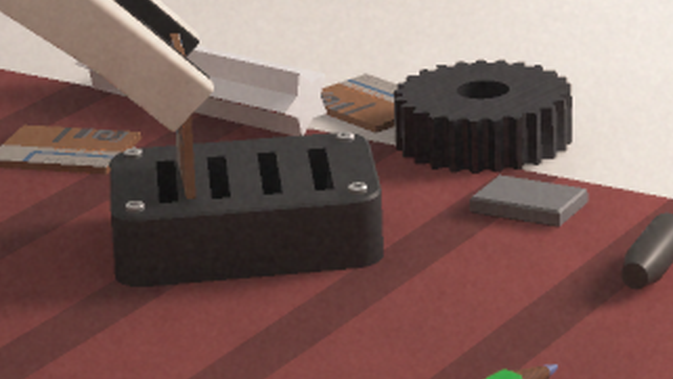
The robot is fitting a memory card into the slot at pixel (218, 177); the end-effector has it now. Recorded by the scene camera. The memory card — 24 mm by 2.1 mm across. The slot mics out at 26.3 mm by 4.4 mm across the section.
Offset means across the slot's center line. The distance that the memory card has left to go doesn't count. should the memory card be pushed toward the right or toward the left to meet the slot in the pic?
toward the right
